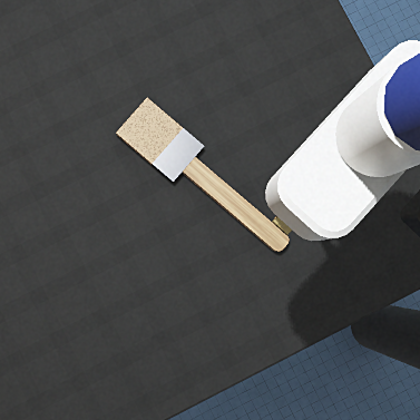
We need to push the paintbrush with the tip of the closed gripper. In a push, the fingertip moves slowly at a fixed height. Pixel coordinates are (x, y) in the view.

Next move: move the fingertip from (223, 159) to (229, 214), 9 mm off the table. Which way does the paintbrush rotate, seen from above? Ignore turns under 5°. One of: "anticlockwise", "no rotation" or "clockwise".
clockwise
